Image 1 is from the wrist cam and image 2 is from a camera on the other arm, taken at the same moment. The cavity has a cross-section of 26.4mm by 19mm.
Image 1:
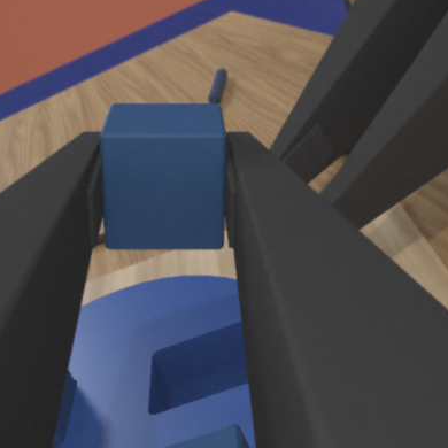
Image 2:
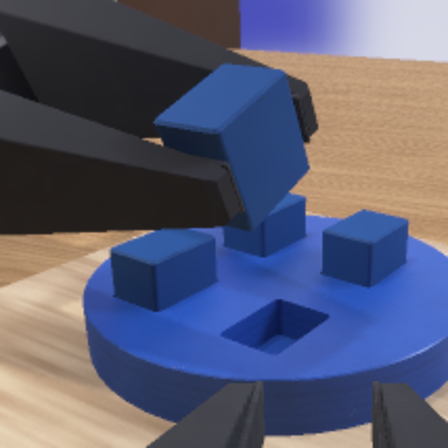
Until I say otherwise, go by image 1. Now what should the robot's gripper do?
Swing the grasped block's upper end 21 degrees to the left and 7 degrees away from the viewer, pivoting on its leading end. Shift the grasped block 0.67 cm to the left and 0.31 cm away from the viewer. Then slide it straight in.
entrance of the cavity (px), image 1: (199, 365)
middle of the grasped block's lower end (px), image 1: (165, 227)
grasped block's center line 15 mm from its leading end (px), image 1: (164, 166)
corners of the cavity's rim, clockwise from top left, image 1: (152, 352), (246, 319), (255, 380), (147, 417)
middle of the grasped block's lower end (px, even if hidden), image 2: (253, 193)
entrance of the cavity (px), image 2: (276, 325)
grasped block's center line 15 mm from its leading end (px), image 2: (235, 140)
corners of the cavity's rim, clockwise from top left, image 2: (216, 334), (277, 298), (332, 315), (275, 356)
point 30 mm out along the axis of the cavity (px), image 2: (275, 220)
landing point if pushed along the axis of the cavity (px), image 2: (257, 335)
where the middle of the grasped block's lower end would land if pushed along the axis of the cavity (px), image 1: (227, 358)
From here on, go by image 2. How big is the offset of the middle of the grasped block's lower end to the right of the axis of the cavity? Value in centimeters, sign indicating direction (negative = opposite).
-0.52
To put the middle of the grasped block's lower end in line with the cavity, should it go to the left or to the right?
right
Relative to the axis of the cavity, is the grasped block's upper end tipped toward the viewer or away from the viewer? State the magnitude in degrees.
toward, 18 degrees
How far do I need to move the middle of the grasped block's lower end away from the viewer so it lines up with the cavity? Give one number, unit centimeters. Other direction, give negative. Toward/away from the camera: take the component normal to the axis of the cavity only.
0.52
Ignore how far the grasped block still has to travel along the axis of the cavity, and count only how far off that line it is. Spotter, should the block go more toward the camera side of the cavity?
No
